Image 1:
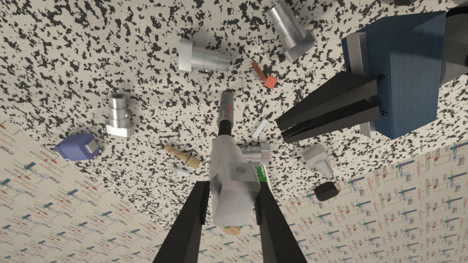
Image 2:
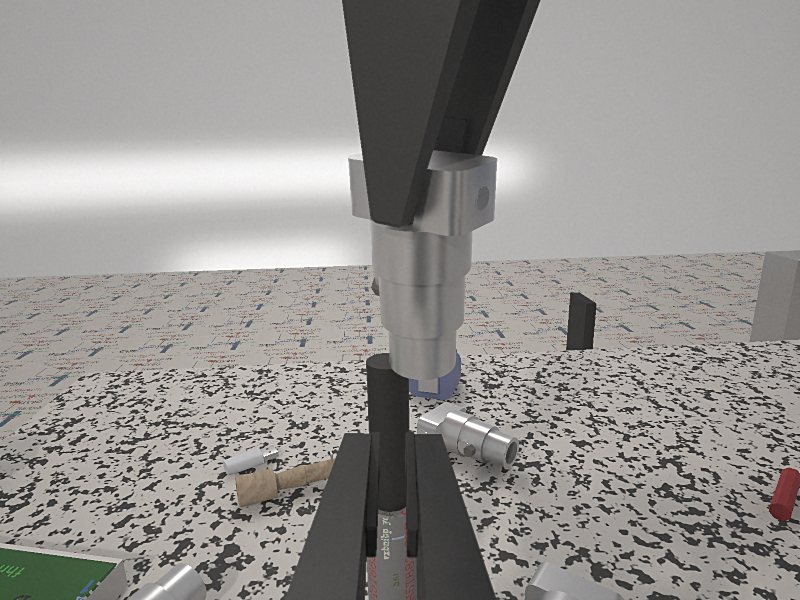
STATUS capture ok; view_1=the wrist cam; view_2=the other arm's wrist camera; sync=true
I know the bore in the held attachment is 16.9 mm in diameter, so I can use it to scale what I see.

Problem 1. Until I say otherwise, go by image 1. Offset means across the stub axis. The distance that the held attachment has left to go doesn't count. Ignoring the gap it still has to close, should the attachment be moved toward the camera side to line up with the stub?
No

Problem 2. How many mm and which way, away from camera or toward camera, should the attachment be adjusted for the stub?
14.7 mm away from the camera.

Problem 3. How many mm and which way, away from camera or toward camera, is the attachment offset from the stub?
14.7 mm toward the camera.

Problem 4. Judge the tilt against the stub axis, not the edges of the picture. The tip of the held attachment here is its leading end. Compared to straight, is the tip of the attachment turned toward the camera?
No

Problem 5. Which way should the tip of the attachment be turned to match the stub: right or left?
Right

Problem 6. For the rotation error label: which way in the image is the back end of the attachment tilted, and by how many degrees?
Right, 8°

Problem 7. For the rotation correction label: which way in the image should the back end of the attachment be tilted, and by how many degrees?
Left, 8°
